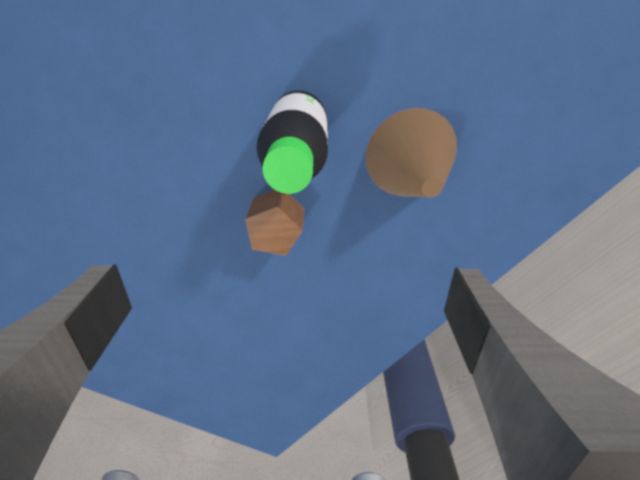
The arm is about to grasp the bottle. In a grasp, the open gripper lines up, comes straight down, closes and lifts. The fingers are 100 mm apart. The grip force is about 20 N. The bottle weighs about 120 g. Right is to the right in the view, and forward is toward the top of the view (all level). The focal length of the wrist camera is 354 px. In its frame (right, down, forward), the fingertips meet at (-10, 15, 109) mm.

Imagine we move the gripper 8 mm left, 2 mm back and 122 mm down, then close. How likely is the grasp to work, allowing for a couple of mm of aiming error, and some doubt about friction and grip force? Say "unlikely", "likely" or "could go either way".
likely

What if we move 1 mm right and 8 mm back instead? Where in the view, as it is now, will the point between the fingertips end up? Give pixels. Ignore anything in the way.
(291, 308)

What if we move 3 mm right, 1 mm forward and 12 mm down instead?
(299, 262)

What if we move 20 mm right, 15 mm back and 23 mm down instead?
(345, 280)

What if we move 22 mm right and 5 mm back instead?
(358, 300)

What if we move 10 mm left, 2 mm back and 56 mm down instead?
(276, 210)

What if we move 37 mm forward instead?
(279, 174)

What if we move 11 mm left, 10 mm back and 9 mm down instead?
(259, 293)

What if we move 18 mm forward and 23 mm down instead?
(289, 204)
